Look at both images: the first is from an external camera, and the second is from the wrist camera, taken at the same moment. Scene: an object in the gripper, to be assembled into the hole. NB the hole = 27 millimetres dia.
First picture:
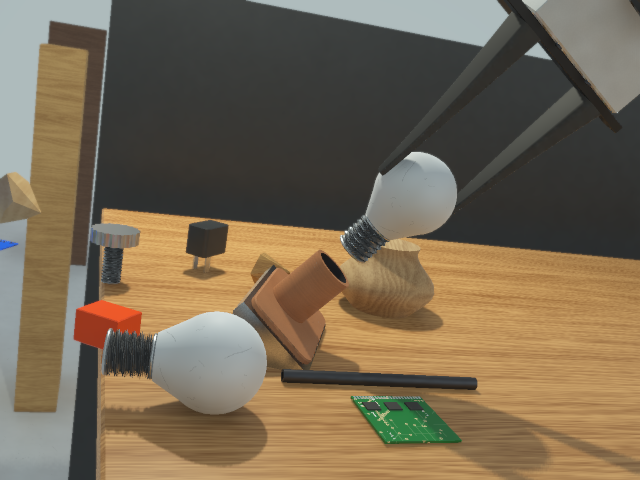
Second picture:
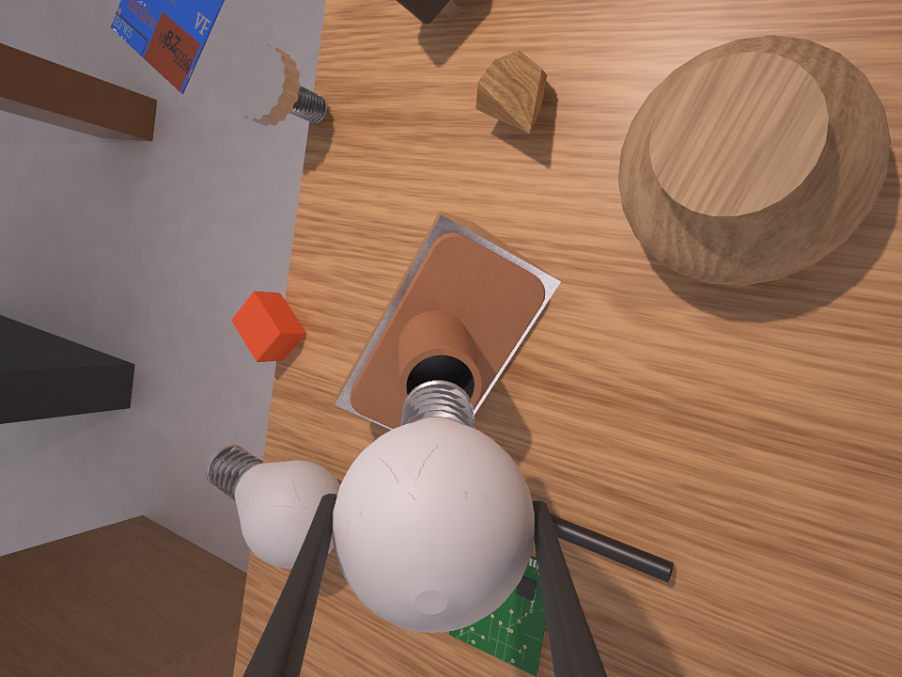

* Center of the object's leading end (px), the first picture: (351, 250)
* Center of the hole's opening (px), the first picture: (333, 267)
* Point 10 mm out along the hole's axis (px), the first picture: (344, 259)
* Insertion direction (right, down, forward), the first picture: [-0.75, 0.62, 0.23]
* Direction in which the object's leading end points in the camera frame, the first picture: [-0.70, 0.64, 0.30]
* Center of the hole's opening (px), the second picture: (440, 386)
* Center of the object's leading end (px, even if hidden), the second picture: (438, 409)
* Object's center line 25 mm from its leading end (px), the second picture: (436, 449)
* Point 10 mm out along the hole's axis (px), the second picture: (442, 398)
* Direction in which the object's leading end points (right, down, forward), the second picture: [0.00, -0.42, 0.91]
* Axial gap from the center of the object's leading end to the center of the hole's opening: 18 mm
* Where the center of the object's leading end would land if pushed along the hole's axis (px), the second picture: (435, 386)
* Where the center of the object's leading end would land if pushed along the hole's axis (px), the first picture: (331, 266)

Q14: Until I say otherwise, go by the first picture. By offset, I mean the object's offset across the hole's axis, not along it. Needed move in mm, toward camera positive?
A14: -1 mm

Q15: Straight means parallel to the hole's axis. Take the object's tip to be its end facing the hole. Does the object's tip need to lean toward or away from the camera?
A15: It needs to lean toward the camera.

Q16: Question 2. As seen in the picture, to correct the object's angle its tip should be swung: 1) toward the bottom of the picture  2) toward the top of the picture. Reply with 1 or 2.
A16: 2
